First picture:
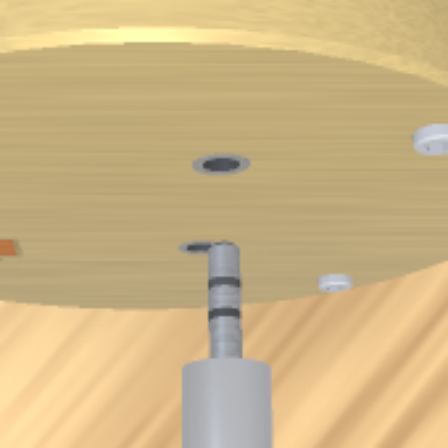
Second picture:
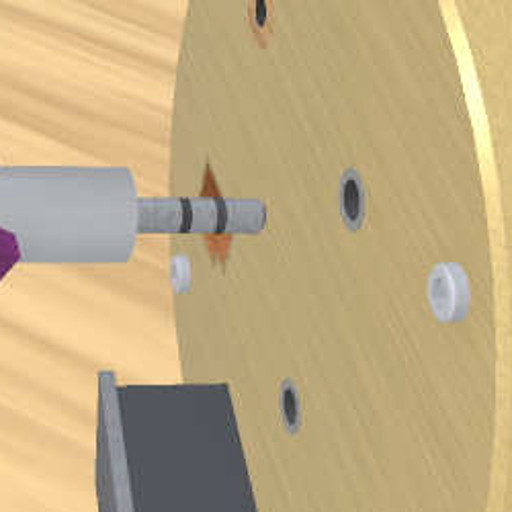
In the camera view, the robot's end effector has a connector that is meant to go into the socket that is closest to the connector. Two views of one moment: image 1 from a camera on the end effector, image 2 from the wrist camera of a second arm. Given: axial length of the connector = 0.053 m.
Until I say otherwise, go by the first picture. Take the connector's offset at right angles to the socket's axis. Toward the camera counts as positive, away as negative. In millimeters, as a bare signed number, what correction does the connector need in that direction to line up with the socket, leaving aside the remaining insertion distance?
1.3
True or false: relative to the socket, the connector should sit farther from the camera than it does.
False
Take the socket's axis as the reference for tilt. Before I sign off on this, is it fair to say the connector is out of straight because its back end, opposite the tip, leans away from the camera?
No
